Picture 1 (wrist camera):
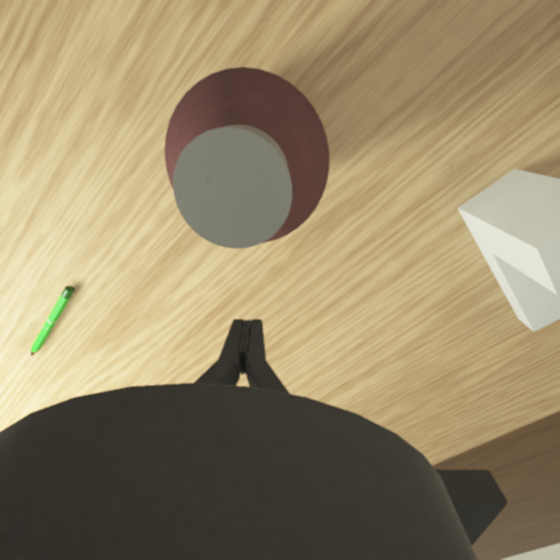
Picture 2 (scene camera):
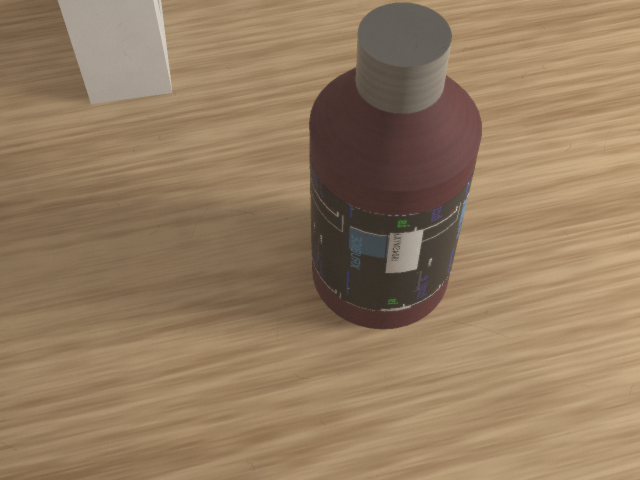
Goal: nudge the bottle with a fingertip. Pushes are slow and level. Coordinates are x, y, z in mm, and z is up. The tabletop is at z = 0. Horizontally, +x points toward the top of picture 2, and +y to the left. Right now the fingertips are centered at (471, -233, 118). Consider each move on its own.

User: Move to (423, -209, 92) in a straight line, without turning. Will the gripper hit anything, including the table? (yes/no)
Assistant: yes

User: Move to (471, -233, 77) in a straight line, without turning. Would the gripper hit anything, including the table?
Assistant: No.

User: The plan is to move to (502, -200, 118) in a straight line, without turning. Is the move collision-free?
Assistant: Yes.
